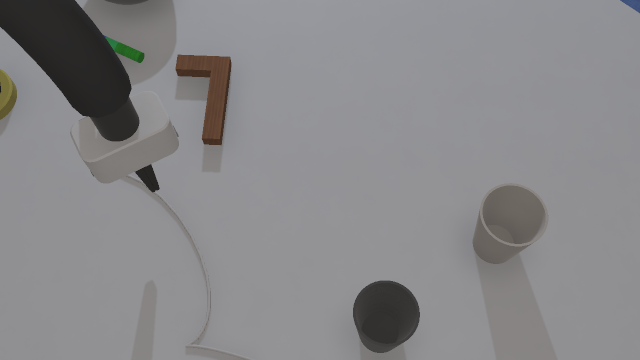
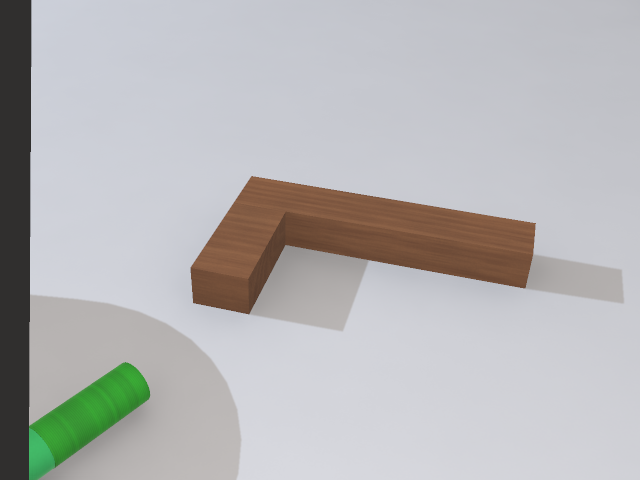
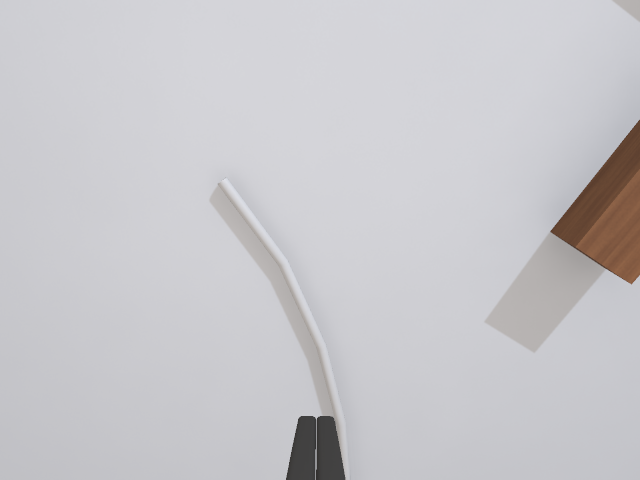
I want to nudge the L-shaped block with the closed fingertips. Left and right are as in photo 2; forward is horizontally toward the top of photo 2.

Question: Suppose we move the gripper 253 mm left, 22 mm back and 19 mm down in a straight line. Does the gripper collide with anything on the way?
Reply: No
